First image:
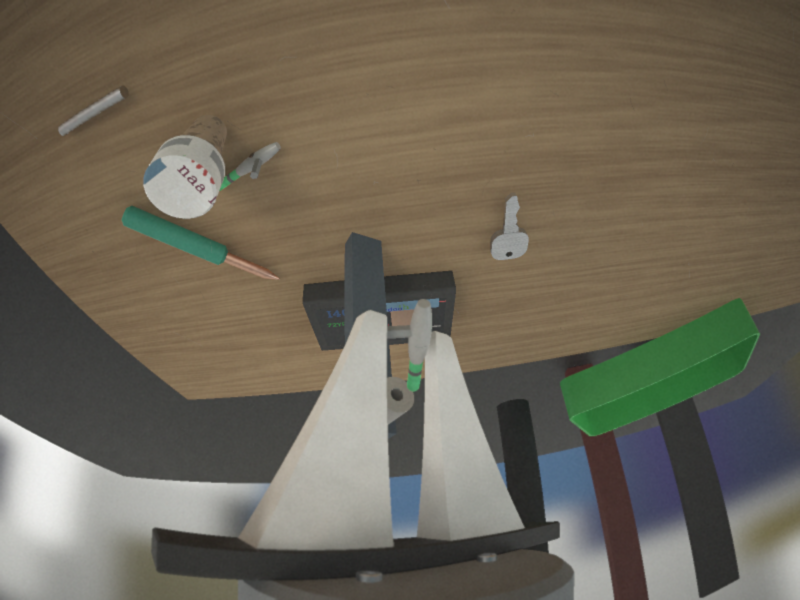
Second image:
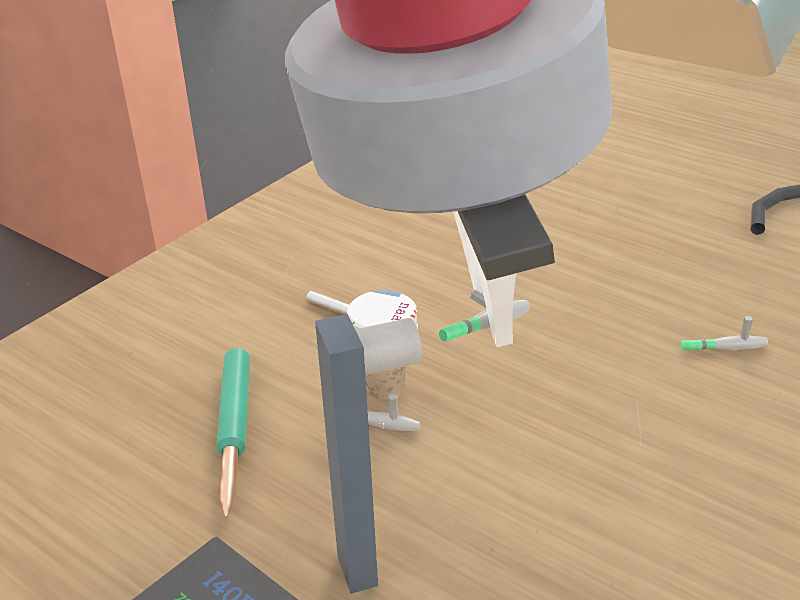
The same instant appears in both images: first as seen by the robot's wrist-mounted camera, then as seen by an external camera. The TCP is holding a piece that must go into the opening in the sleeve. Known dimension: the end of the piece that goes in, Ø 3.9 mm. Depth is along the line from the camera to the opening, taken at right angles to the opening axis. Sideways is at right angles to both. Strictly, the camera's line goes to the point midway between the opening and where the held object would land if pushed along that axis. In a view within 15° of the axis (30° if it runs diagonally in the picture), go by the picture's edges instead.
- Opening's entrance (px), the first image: [397, 394]
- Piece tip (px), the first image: [412, 387]
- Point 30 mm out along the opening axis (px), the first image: [448, 352]
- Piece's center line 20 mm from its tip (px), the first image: [418, 344]
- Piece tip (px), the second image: [443, 335]
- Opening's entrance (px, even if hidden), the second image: [414, 340]
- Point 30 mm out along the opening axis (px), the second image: [514, 318]
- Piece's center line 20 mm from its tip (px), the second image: [491, 317]
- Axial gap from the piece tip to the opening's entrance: 8 mm
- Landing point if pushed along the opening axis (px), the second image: [415, 341]
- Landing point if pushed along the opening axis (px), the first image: [400, 396]
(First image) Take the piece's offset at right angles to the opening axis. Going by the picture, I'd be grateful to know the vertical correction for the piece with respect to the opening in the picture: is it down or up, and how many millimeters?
Up, 1 mm
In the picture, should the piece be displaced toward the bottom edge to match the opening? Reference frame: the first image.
No
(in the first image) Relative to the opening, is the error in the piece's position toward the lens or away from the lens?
Away from the lens
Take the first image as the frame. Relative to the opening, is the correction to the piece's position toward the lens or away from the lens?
Toward the lens
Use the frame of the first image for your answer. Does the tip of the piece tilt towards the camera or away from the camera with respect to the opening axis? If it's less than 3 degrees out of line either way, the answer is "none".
Away
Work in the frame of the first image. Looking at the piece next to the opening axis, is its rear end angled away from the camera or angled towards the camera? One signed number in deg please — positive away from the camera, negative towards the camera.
-11
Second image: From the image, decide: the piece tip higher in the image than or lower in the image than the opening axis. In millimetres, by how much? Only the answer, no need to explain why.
0 mm
